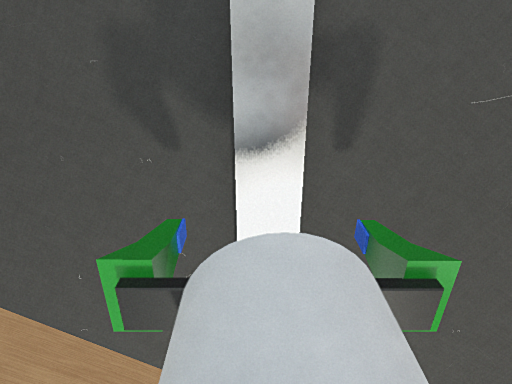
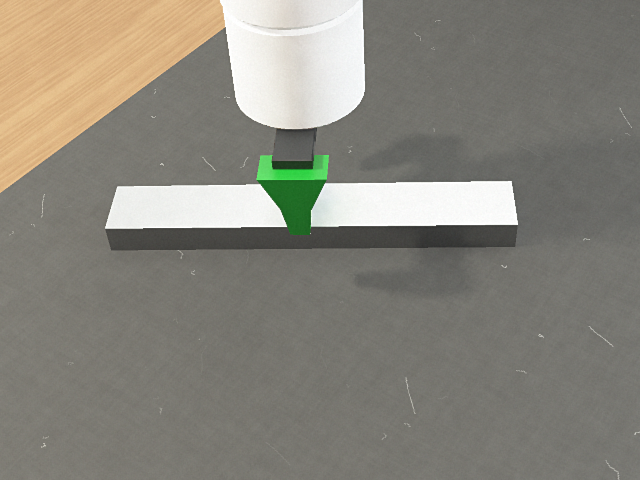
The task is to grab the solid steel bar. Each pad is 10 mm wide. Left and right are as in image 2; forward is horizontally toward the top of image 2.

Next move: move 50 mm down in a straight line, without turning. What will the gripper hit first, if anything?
The table
